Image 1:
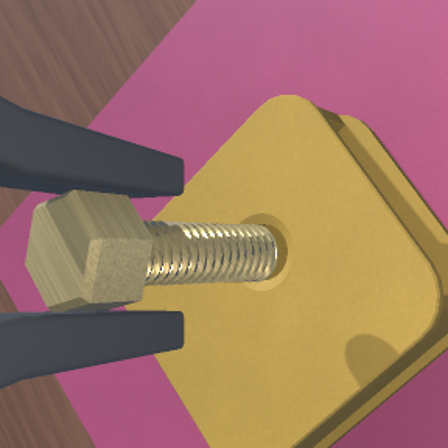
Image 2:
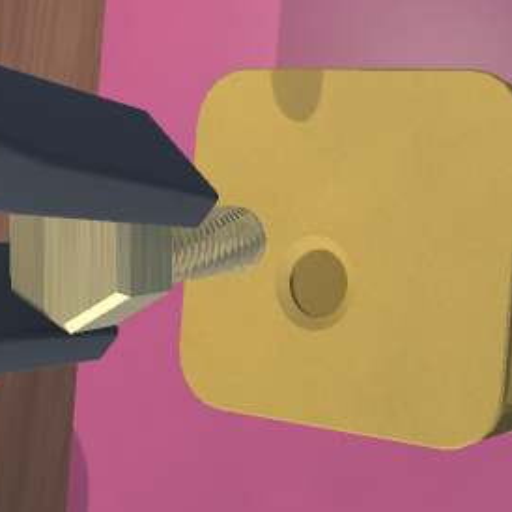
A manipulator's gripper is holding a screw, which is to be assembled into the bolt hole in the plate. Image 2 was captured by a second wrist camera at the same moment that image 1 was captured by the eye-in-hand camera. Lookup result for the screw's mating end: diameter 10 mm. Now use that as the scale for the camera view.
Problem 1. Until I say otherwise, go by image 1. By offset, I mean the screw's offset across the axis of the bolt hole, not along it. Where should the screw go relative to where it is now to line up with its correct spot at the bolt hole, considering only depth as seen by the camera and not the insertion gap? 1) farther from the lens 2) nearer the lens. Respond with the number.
1
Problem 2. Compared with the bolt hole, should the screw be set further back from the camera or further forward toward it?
Further back
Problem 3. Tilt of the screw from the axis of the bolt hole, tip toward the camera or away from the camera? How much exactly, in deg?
10° toward
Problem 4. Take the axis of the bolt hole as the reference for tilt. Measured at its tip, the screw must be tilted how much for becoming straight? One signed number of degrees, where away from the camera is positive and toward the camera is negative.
+10°
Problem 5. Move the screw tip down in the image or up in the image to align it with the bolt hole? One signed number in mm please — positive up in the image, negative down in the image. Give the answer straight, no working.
0
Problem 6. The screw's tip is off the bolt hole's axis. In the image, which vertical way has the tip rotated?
Up
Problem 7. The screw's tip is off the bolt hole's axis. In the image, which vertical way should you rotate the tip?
Down
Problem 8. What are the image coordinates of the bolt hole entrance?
[260, 252]
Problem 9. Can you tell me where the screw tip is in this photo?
[258, 253]
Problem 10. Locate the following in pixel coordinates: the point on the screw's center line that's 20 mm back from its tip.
[160, 253]
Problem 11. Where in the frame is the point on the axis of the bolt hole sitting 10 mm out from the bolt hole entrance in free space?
[226, 249]
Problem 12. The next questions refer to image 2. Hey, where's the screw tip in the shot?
[237, 239]
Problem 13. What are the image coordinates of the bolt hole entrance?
[314, 283]
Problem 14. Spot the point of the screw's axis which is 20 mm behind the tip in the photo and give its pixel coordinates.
[154, 246]
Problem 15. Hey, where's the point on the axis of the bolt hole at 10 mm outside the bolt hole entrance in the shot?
[273, 282]
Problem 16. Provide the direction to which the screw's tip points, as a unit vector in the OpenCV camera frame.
[0.26, -0.08, 0.96]
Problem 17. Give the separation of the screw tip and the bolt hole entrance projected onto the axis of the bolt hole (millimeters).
12
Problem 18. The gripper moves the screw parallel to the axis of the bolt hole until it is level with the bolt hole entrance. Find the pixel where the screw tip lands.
[286, 243]
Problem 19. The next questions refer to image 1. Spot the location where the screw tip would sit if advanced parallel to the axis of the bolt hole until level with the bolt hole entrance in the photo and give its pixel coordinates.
[297, 255]
